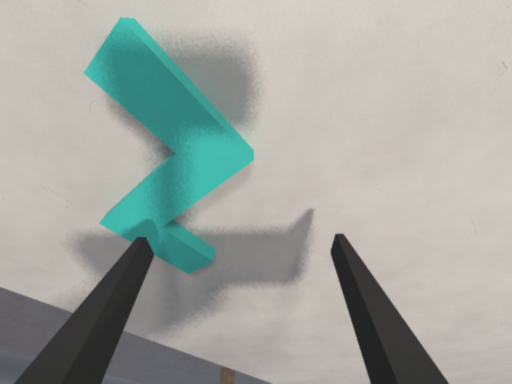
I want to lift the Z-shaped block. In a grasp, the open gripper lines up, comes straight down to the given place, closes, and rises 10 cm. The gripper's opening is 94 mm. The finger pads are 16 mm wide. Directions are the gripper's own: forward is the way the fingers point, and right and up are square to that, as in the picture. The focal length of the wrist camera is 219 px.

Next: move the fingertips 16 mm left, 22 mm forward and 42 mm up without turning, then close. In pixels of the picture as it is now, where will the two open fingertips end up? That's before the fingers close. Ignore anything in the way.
(106, 153) and (301, 148)

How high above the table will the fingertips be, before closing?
7 mm

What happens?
It's held firmly, and lifts cleanly.
